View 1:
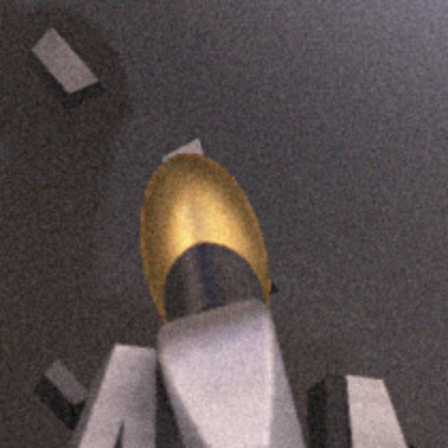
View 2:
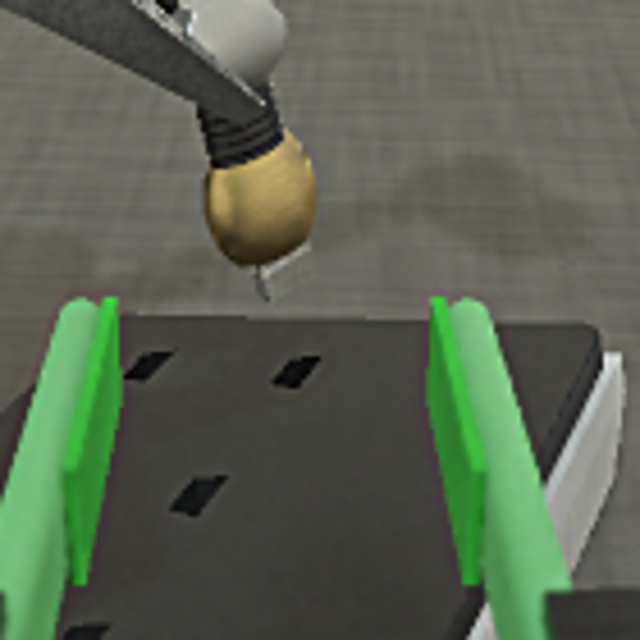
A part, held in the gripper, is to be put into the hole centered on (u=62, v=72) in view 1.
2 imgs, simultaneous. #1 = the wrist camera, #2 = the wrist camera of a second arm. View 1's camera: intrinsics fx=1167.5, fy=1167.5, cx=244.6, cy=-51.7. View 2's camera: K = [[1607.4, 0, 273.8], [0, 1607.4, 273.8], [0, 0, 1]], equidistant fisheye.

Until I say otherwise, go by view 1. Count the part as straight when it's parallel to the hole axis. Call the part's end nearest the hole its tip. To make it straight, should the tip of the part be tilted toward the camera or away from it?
The tip should be tilted 3.3° away from the camera.
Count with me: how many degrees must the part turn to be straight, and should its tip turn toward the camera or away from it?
3.3 degrees, away from the camera.
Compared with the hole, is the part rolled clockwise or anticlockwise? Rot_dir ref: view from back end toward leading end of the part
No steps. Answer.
clockwise
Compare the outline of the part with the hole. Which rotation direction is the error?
Clockwise
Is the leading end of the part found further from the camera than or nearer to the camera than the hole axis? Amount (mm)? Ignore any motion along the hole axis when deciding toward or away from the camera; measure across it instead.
4.4 mm further
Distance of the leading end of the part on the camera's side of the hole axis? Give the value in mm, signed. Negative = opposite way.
-4.4
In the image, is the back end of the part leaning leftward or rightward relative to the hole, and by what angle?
Rightward, 3.2°
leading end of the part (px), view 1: (189, 180)
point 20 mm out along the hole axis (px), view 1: (53, 129)
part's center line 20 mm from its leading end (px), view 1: (208, 274)
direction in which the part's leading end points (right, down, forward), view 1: [-0.14, -0.29, 0.95]
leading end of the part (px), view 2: (284, 285)
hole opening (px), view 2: (295, 371)
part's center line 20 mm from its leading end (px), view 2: (255, 177)
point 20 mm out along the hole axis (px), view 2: (272, 271)
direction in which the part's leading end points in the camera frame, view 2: [0.23, 0.85, 0.47]
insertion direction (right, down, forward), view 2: [0.20, 0.89, 0.41]
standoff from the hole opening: 24.5 mm
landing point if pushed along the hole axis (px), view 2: (313, 414)
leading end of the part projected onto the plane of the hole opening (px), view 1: (180, 104)
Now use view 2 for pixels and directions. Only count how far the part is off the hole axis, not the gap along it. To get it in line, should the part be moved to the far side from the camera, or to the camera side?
To the far side from the camera, 16.7 mm.
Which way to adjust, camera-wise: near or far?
Far.
